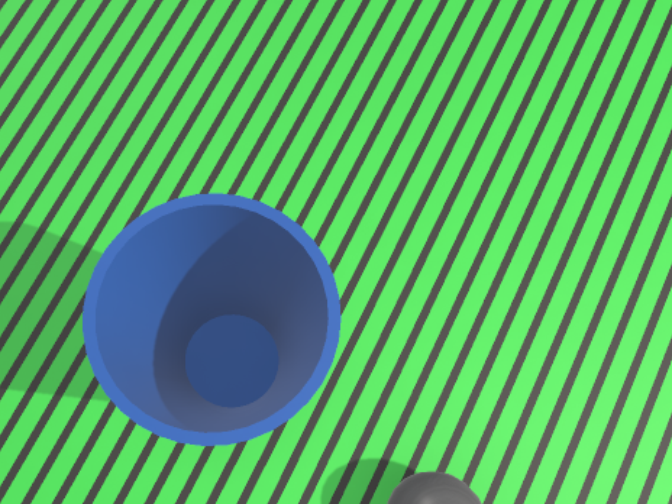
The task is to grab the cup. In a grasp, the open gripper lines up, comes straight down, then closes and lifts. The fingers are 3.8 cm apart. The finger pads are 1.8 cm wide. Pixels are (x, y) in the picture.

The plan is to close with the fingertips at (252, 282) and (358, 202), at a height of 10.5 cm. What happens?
The fingers miss it, and close on air.
